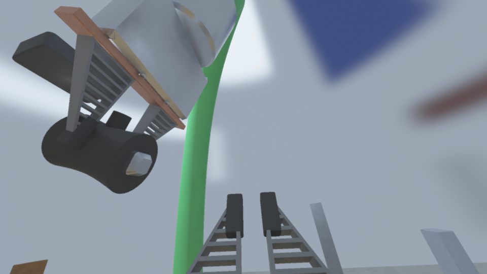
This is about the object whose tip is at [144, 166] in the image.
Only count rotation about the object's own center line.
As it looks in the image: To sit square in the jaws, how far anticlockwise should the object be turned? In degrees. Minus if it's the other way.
-8

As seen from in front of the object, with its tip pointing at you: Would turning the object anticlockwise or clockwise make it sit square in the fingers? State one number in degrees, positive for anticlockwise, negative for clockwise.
-8

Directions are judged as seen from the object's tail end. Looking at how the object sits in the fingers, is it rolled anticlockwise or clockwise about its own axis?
clockwise
